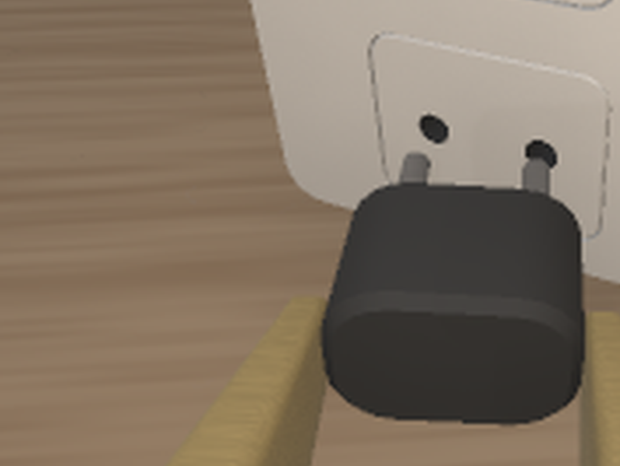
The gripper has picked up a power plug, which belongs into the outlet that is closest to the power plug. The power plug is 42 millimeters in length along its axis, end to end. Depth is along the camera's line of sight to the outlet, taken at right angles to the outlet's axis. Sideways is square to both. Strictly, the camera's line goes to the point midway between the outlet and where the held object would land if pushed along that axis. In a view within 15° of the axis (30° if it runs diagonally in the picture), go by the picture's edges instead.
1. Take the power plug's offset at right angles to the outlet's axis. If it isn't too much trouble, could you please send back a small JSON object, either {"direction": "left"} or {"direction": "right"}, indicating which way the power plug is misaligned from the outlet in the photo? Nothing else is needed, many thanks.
{"direction": "right"}
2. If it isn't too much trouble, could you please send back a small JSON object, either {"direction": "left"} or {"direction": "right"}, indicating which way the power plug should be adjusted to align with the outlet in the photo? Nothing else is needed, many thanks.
{"direction": "left"}
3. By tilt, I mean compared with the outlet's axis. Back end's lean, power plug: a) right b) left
a
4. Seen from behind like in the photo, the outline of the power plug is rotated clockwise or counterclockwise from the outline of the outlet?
clockwise
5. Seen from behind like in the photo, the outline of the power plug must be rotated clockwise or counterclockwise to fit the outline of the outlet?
counterclockwise
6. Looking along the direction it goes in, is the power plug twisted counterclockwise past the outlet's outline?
No.
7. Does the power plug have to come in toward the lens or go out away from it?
in
